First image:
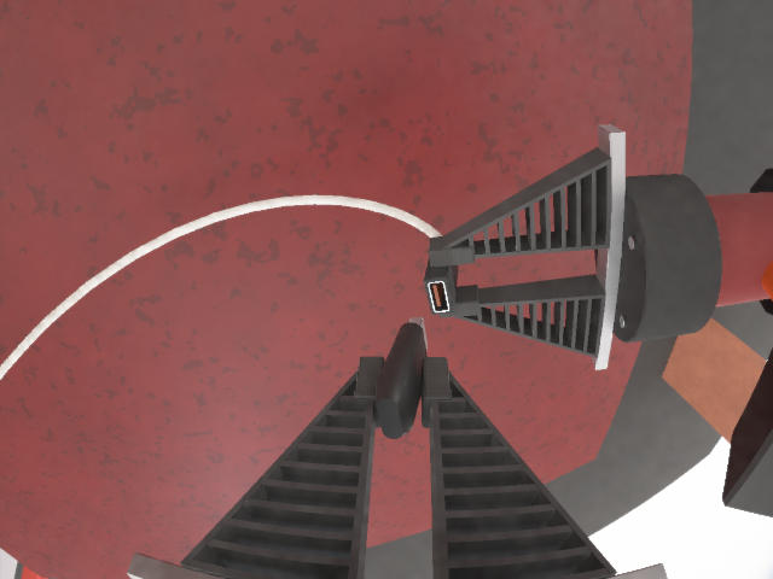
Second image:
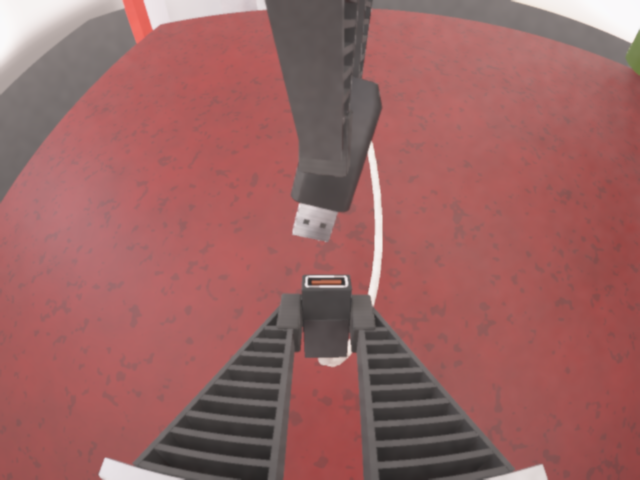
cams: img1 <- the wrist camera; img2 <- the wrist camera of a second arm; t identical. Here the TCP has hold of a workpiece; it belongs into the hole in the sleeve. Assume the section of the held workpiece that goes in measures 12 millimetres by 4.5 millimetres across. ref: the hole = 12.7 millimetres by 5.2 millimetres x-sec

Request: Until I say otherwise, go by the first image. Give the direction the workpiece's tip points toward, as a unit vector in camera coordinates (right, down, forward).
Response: [0.20, -0.30, 0.93]

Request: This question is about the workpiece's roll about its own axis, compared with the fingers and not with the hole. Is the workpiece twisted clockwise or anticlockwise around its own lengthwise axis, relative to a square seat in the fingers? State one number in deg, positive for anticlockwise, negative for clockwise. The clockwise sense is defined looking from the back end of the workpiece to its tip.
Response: +10

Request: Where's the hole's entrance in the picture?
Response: [438, 297]

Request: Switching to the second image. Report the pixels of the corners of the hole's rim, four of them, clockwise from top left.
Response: [307, 277], [345, 276], [346, 285], [307, 286]

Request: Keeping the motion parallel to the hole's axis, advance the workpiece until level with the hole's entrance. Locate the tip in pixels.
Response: [311, 270]

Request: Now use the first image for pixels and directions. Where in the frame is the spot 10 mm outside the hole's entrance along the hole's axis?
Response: [436, 313]

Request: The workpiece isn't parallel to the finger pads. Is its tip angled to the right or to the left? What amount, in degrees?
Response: Right, 10°

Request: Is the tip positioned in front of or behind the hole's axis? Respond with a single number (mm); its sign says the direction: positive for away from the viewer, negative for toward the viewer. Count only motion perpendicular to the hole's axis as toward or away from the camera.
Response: +7.0

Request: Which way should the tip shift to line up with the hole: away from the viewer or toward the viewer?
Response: Toward

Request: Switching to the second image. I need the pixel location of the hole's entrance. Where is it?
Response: [326, 281]

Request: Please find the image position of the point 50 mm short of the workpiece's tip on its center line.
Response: [354, 81]

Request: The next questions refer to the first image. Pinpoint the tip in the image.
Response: [419, 332]

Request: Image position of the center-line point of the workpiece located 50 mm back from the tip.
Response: [390, 416]

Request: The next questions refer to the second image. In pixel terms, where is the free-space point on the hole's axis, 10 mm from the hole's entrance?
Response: [326, 255]

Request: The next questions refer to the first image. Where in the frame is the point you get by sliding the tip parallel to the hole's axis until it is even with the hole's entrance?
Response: [424, 309]

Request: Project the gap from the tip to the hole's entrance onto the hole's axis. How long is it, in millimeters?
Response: 13.7 mm

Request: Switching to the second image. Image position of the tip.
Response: [310, 235]

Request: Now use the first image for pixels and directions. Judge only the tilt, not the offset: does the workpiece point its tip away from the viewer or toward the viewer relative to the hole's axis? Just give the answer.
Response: Away

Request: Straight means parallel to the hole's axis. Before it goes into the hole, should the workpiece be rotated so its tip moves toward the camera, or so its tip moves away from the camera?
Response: It should be rotated so its tip moves toward the camera.
